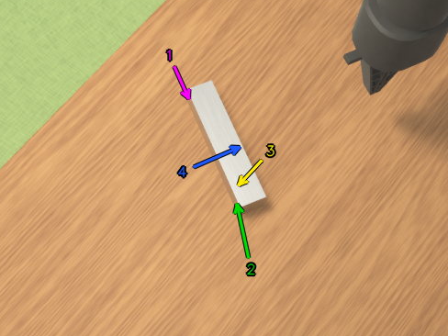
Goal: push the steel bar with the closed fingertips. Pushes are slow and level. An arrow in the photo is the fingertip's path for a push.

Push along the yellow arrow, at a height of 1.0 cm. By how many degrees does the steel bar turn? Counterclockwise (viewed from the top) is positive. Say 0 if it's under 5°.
-19
